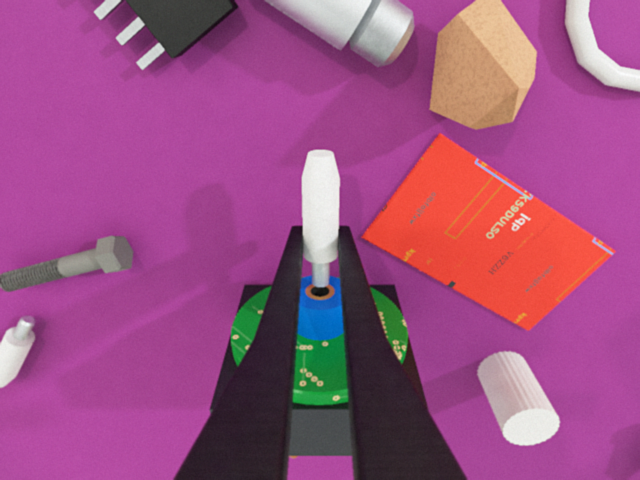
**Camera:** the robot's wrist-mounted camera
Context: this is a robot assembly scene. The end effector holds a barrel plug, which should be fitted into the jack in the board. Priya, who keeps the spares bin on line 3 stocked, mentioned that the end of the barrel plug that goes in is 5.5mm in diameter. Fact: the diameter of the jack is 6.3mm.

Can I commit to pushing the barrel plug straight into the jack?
Yes. It's lined up and straight, so guide it straight in.
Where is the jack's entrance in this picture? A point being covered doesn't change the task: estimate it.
(320, 291)
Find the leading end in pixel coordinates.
(320, 284)
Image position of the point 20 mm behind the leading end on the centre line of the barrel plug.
(320, 228)
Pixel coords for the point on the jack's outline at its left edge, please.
(310, 291)
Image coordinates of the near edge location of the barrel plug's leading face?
(320, 287)
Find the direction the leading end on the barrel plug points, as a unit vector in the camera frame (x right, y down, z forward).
[0.00, 0.88, 0.48]
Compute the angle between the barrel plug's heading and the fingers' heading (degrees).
90°
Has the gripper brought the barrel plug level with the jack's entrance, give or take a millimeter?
no
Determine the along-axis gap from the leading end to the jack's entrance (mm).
3 mm
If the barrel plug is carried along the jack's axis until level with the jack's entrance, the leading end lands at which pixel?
(320, 290)
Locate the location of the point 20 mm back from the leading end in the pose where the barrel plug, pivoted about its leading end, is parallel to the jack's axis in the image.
(320, 228)
